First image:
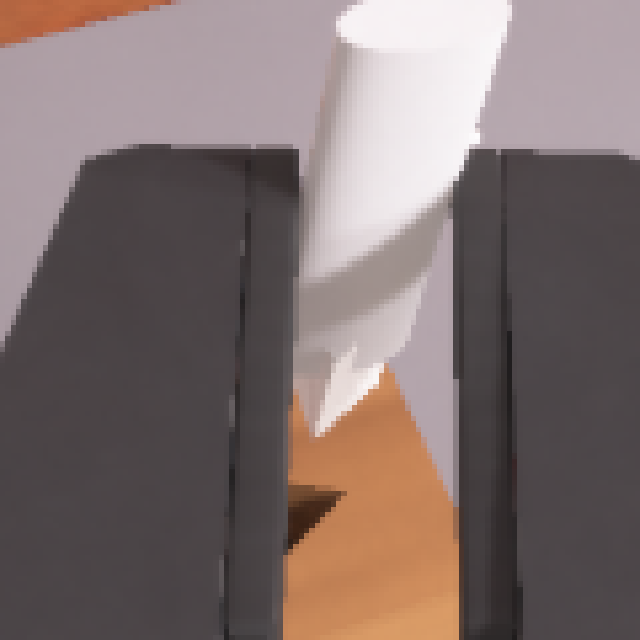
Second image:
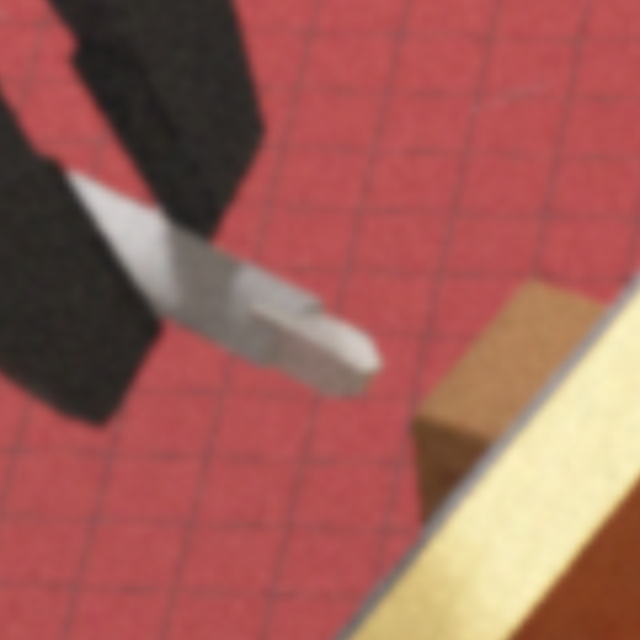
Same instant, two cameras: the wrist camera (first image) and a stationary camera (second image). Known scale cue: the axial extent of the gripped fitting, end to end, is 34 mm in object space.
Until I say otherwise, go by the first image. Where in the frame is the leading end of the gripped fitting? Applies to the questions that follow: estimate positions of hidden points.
(318, 419)
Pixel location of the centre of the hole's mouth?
(296, 508)
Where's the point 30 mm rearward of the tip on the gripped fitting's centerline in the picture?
(408, 82)
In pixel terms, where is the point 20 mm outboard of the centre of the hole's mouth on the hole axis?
(292, 327)
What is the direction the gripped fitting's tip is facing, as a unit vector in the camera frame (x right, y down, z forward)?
[-0.18, 0.55, 0.81]
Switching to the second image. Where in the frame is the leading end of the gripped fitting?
(370, 375)
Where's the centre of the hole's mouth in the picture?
(480, 431)
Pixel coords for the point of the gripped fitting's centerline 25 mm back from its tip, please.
(121, 246)
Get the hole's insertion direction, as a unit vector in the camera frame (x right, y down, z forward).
[0.89, 0.26, -0.39]
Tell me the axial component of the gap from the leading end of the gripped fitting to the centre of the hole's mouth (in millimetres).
10.6 mm
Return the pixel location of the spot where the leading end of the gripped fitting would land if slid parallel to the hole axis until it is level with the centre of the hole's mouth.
(488, 415)
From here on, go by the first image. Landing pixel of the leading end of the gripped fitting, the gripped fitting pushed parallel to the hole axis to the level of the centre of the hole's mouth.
(319, 508)
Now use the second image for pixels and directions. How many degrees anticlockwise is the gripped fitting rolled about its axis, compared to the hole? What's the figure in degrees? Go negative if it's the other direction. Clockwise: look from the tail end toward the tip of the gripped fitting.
-2
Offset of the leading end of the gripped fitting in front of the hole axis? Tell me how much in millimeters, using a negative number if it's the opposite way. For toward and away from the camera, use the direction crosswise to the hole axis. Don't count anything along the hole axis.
-0.5
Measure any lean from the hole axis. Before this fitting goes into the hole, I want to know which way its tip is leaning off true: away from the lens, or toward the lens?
Toward the lens
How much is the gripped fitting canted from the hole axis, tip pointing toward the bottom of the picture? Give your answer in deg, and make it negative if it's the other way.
8
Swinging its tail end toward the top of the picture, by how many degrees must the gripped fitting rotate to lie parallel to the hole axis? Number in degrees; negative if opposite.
-8
